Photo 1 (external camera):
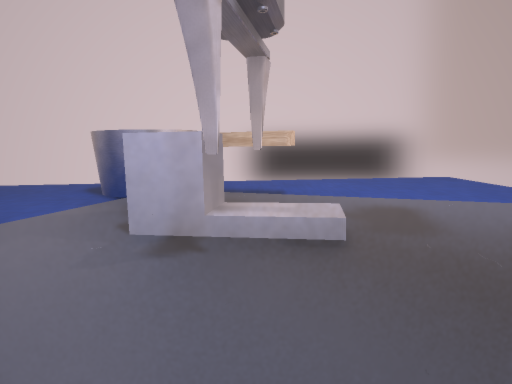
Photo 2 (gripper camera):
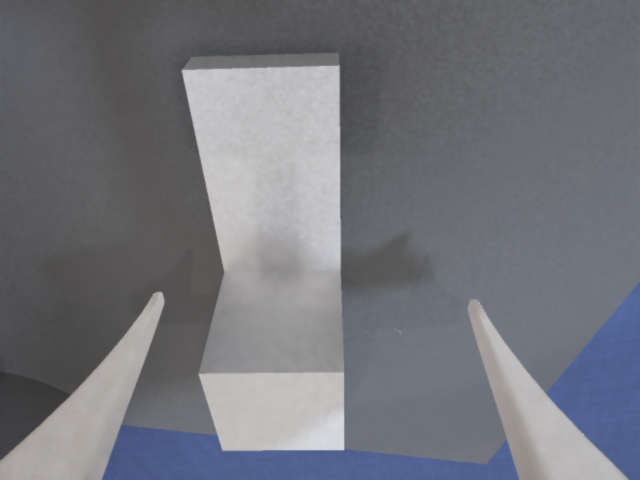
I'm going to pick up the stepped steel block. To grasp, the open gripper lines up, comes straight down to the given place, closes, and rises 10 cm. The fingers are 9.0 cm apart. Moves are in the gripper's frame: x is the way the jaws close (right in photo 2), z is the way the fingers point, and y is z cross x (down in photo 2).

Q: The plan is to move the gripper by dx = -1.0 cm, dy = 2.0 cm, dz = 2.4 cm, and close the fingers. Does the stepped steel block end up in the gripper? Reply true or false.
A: true

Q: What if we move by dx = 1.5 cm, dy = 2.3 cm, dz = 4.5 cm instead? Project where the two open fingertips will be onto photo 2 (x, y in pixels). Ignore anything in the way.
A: (240, 258) and (465, 263)

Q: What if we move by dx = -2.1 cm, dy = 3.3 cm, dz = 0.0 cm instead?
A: (120, 366) and (386, 371)

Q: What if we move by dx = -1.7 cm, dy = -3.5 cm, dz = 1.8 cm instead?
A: (94, 161) and (418, 168)

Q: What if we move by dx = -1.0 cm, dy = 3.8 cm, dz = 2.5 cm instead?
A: (173, 320) and (406, 325)

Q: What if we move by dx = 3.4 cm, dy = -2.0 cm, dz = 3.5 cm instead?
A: (286, 180) and (560, 187)

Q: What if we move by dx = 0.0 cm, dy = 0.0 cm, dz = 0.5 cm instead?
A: (168, 284) and (464, 290)
